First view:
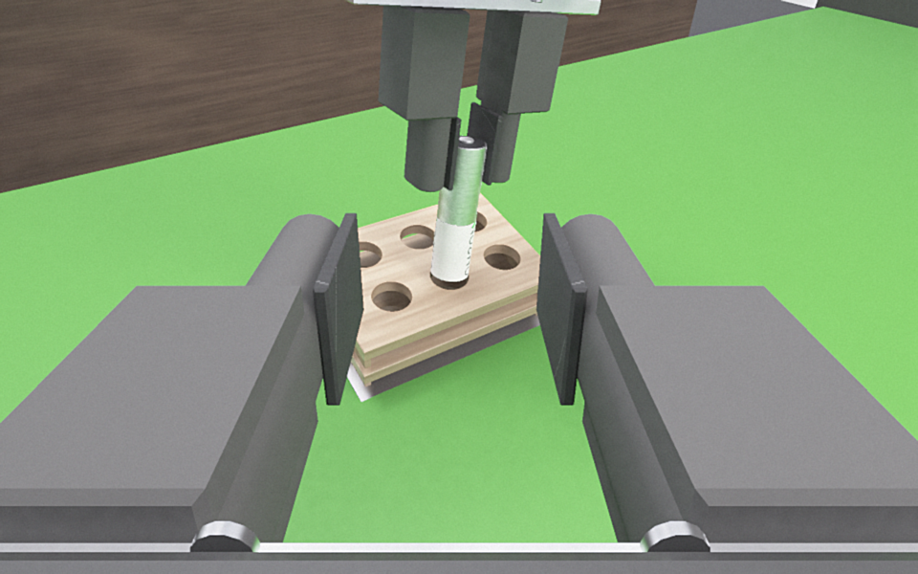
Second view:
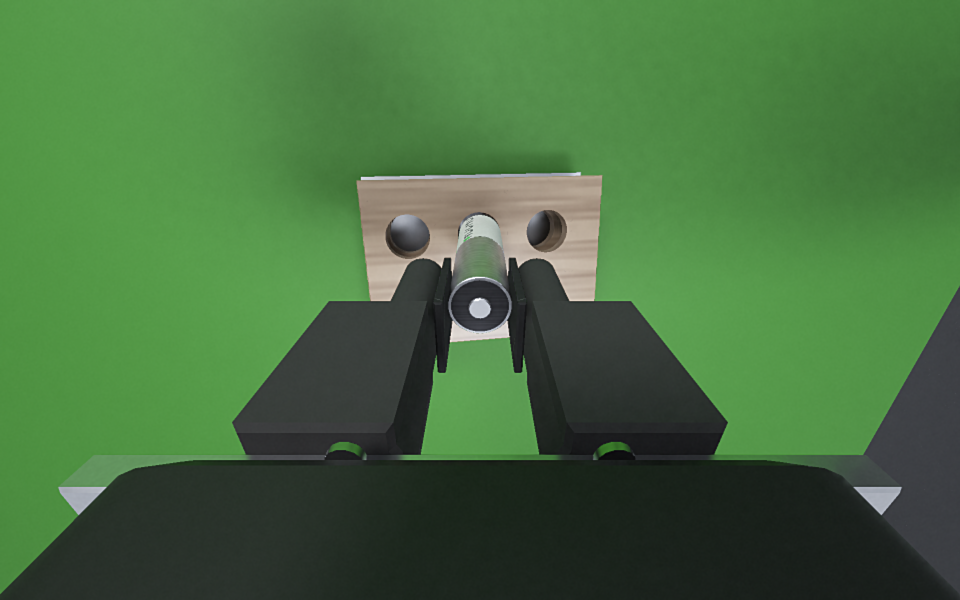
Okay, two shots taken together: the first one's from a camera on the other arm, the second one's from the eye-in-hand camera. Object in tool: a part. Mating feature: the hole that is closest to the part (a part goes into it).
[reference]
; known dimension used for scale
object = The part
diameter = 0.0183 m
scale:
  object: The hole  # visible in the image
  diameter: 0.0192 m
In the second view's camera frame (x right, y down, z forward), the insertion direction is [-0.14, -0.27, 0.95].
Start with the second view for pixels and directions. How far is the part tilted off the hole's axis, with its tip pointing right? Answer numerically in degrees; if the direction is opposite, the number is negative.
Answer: 8
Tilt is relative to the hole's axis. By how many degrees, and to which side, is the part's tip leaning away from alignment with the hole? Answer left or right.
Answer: 8 degrees, right
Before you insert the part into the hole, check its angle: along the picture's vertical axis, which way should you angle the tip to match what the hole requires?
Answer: Down
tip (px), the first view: x=449, y=272
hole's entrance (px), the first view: x=449, y=275
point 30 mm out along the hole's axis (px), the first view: x=455, y=228
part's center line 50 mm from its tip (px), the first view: x=461, y=174
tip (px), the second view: x=480, y=235
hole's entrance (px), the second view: x=479, y=234
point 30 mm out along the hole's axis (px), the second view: x=490, y=242
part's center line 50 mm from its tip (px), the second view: x=480, y=284
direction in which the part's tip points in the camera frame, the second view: [0.00, -0.47, 0.88]
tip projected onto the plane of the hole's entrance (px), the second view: x=479, y=234
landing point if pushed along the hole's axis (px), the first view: x=448, y=275
